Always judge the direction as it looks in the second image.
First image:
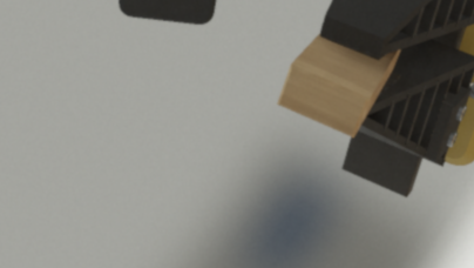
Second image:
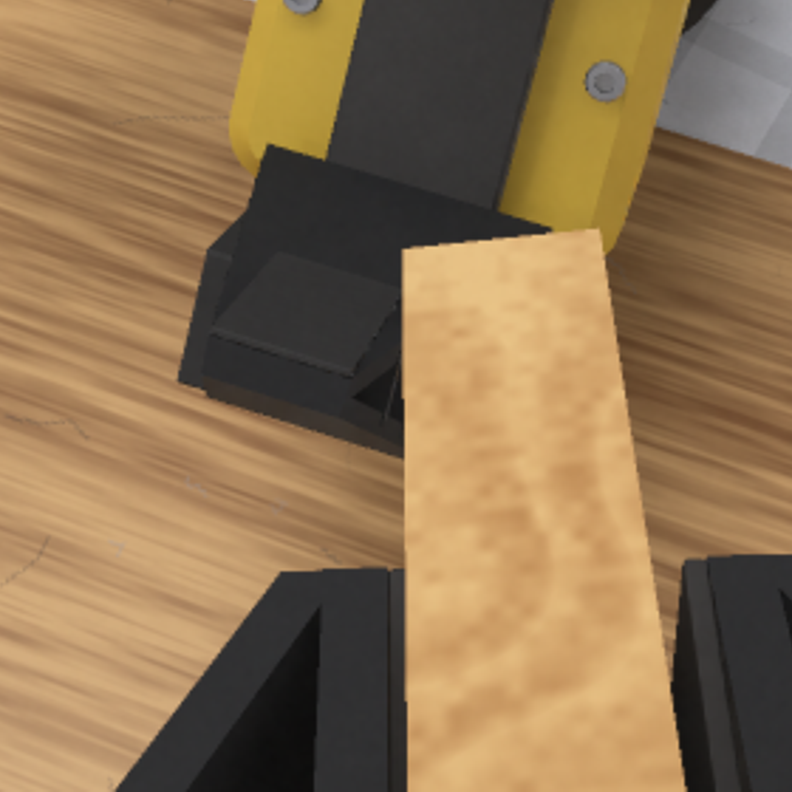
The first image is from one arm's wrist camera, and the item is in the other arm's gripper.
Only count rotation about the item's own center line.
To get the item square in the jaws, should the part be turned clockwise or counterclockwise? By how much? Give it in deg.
clockwise, 5 deg
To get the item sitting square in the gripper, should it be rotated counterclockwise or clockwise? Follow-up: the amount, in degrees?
clockwise, 5 deg
